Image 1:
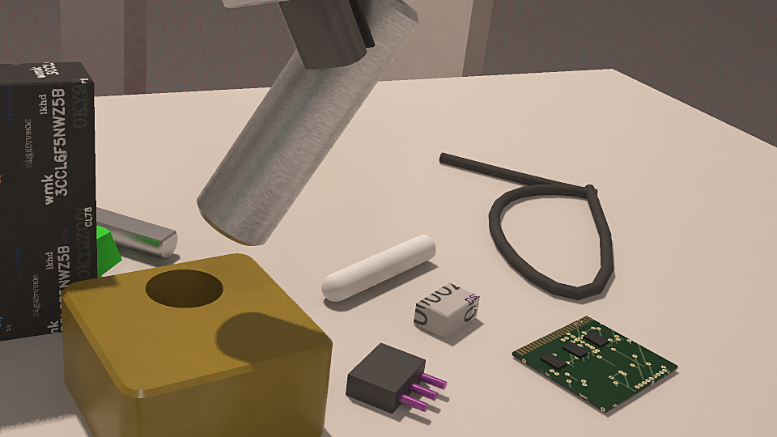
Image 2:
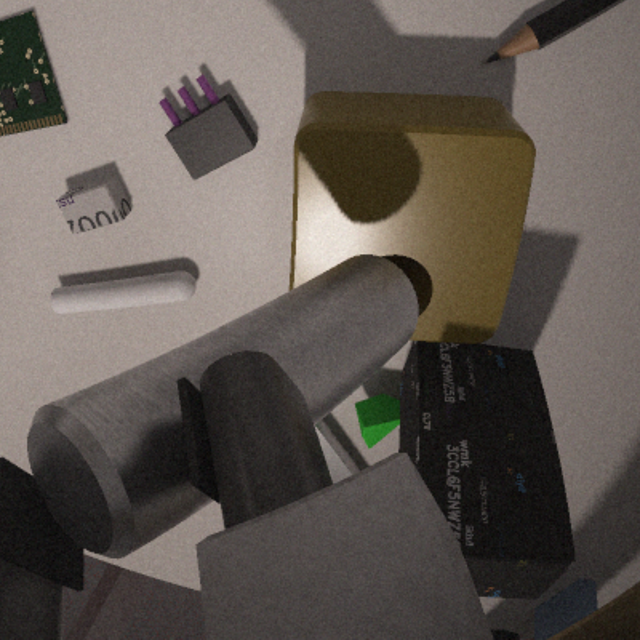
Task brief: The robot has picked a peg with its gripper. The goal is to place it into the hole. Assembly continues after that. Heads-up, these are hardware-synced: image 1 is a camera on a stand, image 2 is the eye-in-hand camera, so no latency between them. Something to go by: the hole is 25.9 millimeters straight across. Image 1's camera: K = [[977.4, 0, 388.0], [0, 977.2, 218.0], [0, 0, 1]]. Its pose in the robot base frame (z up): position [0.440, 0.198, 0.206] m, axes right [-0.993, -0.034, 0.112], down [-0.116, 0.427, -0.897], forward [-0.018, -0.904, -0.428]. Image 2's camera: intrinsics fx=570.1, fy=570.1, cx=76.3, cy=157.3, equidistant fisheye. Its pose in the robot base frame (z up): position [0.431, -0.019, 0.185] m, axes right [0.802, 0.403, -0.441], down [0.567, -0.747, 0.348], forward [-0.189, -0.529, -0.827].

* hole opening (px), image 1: [184, 288]
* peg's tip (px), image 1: [228, 224]
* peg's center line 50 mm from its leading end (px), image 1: [316, 96]
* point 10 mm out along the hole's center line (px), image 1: [185, 262]
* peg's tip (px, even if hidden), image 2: [374, 303]
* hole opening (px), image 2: [391, 292]
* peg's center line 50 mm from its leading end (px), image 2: [244, 392]
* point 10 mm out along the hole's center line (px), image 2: [391, 311]
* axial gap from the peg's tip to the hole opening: 30.5 mm
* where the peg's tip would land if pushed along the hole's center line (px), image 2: [374, 242]
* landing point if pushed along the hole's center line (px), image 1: [224, 307]
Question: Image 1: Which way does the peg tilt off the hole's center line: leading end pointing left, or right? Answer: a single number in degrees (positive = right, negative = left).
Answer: -29.5
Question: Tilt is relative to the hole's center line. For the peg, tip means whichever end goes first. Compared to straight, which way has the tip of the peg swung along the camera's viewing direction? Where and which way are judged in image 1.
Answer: Toward the camera
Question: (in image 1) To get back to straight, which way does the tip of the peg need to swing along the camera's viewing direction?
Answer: Away from the camera
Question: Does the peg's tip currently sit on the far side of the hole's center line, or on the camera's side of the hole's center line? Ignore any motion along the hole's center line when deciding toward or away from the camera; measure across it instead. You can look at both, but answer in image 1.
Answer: camera's side
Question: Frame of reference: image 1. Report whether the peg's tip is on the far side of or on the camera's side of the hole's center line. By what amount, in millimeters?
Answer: camera's side, 12.0 mm
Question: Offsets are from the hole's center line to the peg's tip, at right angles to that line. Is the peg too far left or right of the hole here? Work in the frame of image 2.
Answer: left
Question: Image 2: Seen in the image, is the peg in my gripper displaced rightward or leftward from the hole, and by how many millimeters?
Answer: Leftward, 4.8 mm
